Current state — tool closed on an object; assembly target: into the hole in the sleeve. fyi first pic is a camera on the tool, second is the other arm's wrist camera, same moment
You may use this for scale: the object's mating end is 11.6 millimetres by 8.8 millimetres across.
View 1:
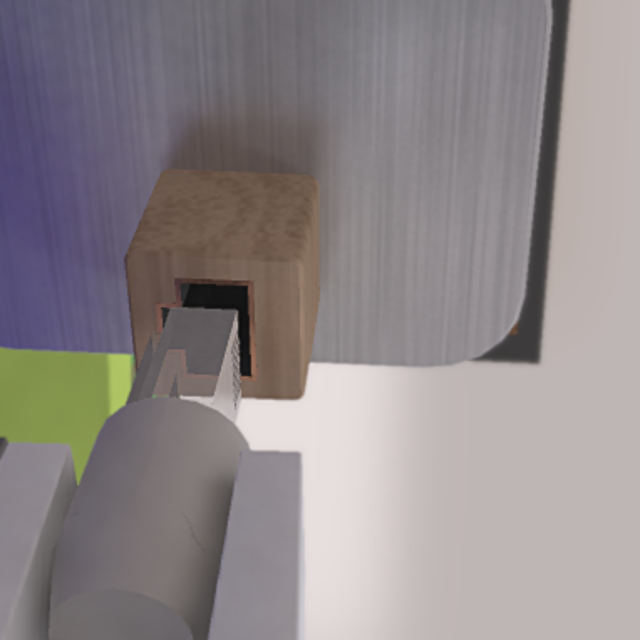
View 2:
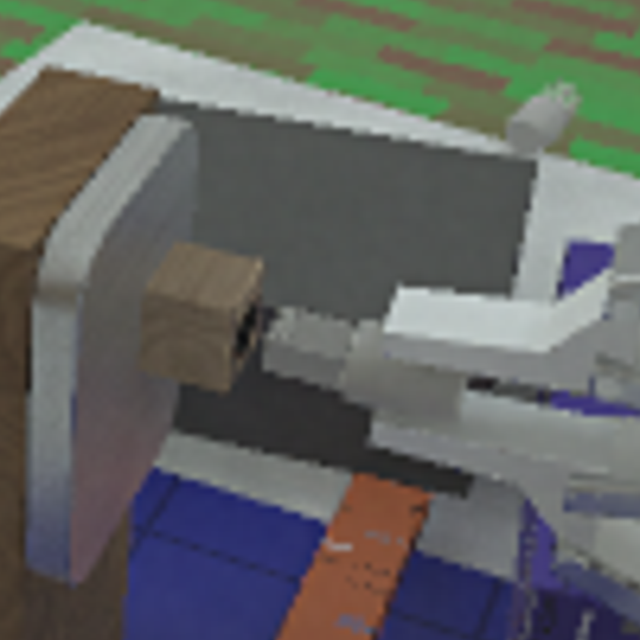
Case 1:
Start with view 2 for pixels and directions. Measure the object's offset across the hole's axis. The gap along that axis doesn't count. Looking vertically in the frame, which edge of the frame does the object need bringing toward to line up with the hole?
The top edge
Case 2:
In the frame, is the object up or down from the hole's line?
It's down from the line in the frame.
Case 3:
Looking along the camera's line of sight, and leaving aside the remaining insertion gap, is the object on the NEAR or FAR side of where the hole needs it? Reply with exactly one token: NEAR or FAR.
NEAR
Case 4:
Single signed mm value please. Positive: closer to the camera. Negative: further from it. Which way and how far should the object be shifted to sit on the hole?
-0.8
